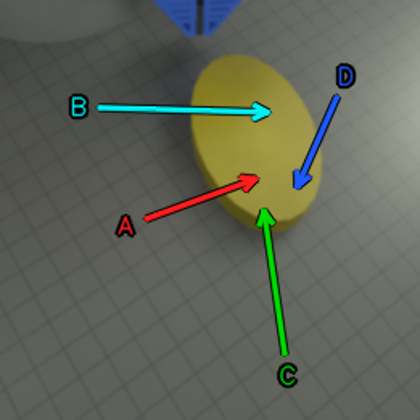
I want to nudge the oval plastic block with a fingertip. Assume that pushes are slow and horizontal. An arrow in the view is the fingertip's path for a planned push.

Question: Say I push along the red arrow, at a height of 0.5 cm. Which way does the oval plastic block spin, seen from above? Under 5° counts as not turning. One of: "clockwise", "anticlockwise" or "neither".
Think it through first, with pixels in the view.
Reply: The push goes from (146, 218) to (255, 178).
In the view, it goes mostly right.
The center of mass is at (253, 139).
The push's line passes below the center of mass.
Pushing right, below the center of mass, turns it counterclockwise.
Answer: anticlockwise
